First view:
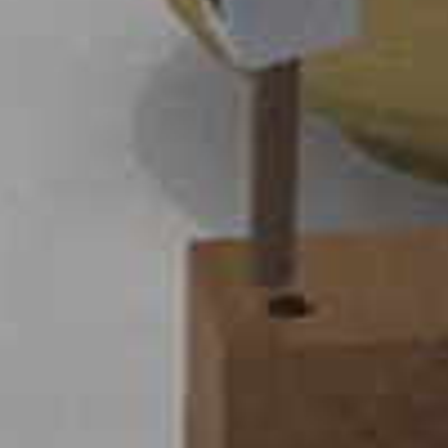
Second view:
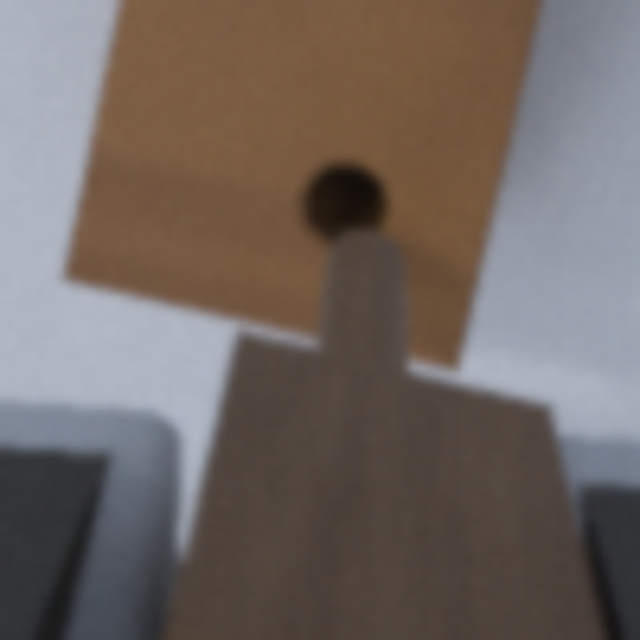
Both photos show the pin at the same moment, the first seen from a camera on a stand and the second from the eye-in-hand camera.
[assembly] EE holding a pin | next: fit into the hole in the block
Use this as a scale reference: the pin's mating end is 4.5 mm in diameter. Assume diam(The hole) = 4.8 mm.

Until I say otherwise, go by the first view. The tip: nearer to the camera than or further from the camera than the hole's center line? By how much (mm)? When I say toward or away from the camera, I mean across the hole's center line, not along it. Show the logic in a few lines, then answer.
Tip at [271, 276], hole at [290, 304]
Gap along the axis ≈ 4.4 mm
Pushed straight in, it lands at [270, 315]
Its miss has a component of 11.6 px nearer to the camera
Scale that way ≈ 4.96 px/mm
Offset = 11.6 / 4.96 = 2.3 mm
Final answer: 2.3 mm nearer
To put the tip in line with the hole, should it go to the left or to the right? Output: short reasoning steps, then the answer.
Tip at [271, 276], hole at [290, 304]
Gap along the axis ≈ 4.4 mm
Pushed straight in, it lands at [270, 315]
Its miss has a component of 19.6 px to the left
Scale that way ≈ 10.14 px/mm
Offset = 19.6 / 10.14 = 1.9 mm
Final answer: Right
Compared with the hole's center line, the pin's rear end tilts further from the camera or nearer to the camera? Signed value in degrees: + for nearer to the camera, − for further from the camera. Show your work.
If it were straight, the pin would be seen about 61° from end-on
It's seen about 58° from end-on
Its rear end leans 61 - 58 = 3° nearer to the camera, so its tip points further from the camera
Final answer: 3
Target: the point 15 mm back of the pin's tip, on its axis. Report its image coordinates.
[274, 144]
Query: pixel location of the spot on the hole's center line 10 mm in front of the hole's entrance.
[293, 215]
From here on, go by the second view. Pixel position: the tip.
[365, 269]
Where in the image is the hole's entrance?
[345, 205]
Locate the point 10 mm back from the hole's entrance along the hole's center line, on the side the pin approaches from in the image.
[331, 241]
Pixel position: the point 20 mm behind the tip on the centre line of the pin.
[361, 373]
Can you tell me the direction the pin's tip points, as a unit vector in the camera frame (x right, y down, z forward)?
[0.04, -0.13, 0.99]
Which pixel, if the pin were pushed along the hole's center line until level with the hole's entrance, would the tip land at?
[370, 252]
